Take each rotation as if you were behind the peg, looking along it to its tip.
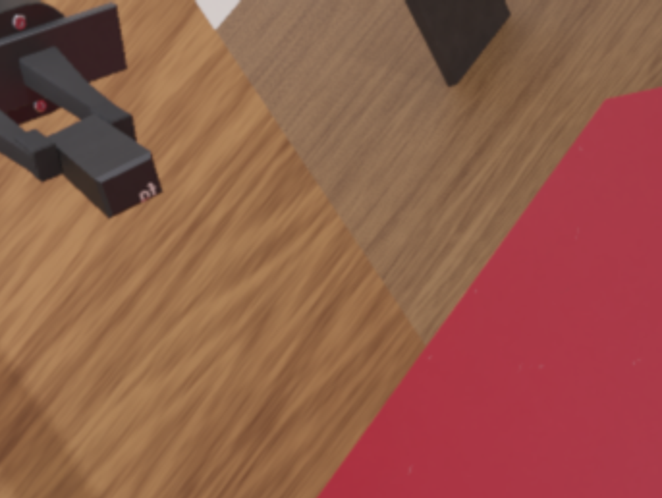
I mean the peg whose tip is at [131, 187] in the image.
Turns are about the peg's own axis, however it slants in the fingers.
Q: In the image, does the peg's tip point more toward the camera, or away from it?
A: toward
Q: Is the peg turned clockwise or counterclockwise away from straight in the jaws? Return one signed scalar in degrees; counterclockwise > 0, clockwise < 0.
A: -6
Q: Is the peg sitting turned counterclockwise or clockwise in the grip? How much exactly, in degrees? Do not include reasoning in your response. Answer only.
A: clockwise, 6°
